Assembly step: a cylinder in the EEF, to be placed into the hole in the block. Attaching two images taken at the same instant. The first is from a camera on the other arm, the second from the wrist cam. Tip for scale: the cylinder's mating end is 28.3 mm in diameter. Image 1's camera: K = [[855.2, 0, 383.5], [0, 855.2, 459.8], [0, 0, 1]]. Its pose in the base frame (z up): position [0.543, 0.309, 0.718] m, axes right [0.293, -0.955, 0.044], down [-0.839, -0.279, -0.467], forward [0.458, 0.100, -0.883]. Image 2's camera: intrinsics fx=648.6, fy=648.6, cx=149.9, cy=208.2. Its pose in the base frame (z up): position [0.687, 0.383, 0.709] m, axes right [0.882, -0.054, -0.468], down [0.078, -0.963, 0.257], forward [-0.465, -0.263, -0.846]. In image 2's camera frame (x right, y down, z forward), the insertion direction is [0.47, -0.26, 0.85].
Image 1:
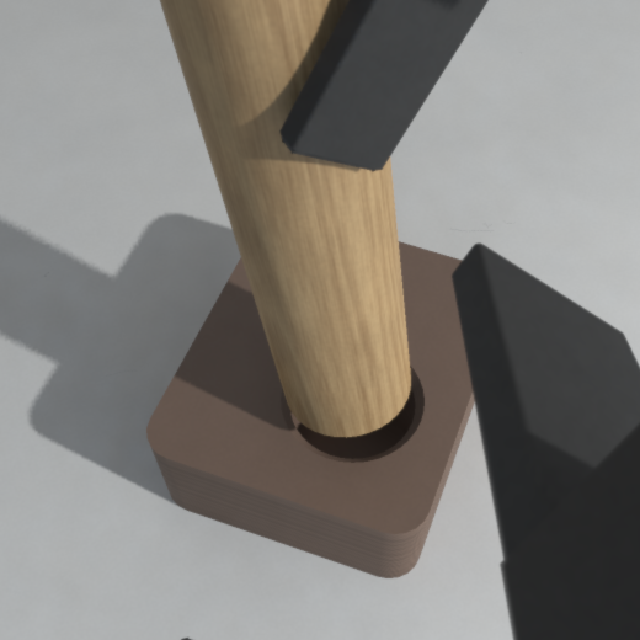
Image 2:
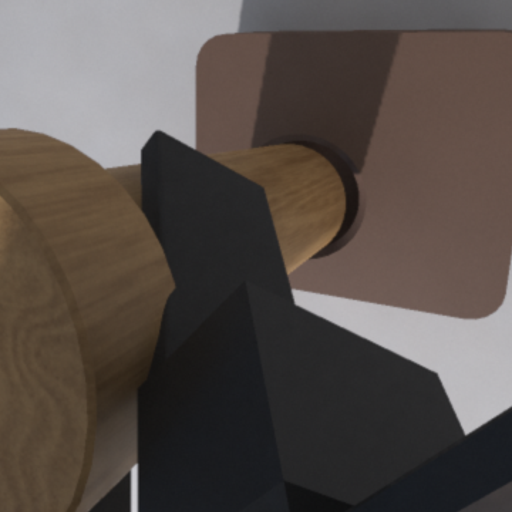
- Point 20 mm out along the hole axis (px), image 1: [354, 348]
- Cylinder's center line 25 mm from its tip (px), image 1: [332, 309]
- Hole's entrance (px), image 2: [299, 198]
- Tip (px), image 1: [347, 383]
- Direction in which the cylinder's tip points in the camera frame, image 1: [0.08, 0.51, 0.86]
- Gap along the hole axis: 7.5 mm
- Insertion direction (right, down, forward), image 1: [-0.04, 0.47, 0.88]
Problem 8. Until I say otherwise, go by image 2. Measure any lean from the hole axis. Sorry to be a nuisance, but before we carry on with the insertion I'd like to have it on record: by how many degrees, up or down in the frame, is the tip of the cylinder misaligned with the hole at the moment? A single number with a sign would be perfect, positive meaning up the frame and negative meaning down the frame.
-8°
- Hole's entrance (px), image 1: [352, 398]
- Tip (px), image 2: [287, 201]
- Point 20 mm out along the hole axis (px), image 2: [275, 219]
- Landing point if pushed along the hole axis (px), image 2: [295, 194]
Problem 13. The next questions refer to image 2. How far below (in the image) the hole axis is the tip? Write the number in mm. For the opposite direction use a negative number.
-0.9
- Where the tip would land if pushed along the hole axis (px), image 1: [347, 401]
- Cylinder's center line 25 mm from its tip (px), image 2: [254, 215]
